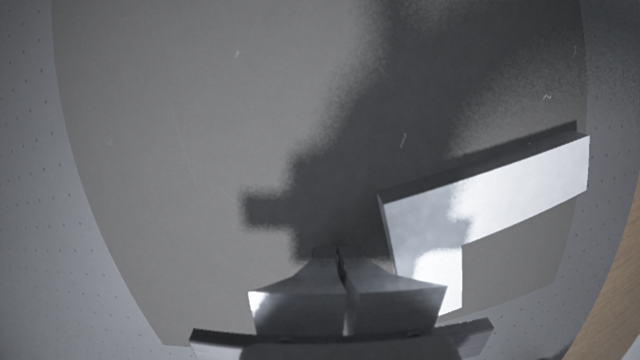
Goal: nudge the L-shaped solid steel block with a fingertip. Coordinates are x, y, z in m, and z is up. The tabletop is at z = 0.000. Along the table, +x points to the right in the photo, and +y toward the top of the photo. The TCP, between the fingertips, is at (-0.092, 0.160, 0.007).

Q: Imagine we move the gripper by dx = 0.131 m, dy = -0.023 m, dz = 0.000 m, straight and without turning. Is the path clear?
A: No

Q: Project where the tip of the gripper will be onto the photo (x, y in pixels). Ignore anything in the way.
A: (548, 272)
